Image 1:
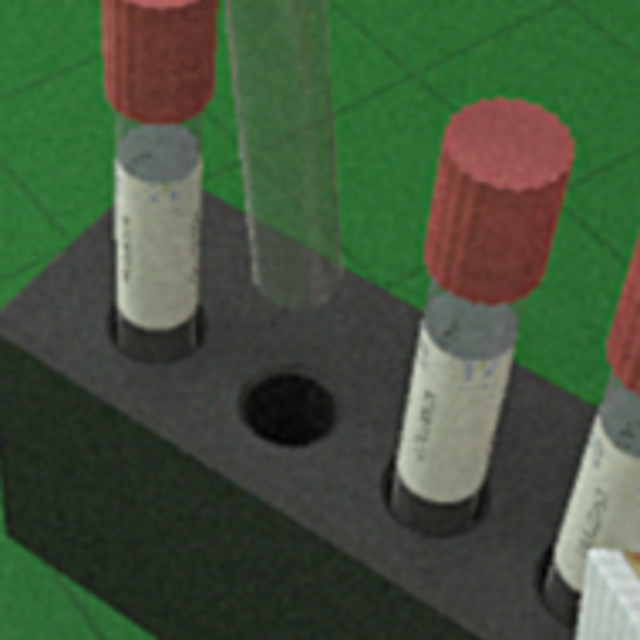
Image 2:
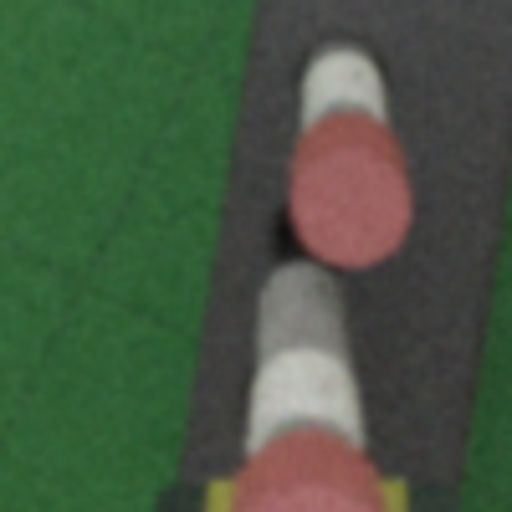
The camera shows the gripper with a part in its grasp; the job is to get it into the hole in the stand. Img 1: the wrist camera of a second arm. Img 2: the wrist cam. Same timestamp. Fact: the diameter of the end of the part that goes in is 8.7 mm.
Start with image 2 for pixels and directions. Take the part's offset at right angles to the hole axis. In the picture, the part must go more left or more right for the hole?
More right
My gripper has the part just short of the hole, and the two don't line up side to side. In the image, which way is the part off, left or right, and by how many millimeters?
Left, 2 mm
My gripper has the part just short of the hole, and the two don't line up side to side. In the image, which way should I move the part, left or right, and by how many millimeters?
Right, 2 mm
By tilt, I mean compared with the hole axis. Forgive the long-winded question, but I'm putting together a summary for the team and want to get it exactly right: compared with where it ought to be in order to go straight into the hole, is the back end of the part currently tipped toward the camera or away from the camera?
Toward
